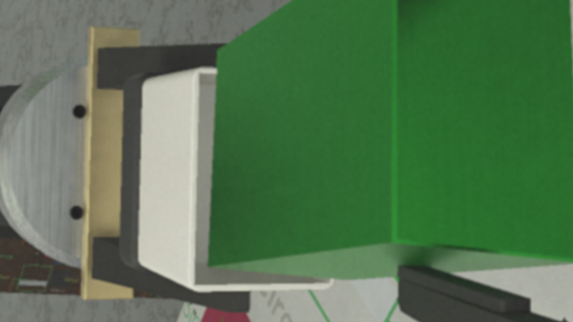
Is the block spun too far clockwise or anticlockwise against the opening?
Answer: clockwise
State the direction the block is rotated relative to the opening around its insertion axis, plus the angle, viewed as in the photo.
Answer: clockwise, 6°
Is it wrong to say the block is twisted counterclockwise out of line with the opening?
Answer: Yes
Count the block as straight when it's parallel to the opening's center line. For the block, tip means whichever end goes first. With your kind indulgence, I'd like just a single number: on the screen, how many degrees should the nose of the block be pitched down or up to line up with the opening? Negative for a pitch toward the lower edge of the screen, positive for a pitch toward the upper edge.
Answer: +11°
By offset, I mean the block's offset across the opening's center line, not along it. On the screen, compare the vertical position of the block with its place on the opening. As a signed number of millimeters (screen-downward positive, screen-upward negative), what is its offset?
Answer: -3 mm
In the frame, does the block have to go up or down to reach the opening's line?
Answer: It has to go down in the frame.
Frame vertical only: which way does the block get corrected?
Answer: Toward the bottom
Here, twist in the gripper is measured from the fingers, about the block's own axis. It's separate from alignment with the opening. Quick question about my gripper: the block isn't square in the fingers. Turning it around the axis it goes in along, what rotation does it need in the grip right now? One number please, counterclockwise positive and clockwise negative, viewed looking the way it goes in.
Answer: 6°
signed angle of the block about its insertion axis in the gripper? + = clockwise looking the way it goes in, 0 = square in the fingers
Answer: +6°
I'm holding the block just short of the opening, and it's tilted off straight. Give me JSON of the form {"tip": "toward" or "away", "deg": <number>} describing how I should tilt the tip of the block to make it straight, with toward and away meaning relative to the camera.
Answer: {"tip": "away", "deg": 2}
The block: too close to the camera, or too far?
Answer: Too close
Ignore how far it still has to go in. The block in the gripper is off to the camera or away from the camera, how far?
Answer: To the camera, 3 mm.
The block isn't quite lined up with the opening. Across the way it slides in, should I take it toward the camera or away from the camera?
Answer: away
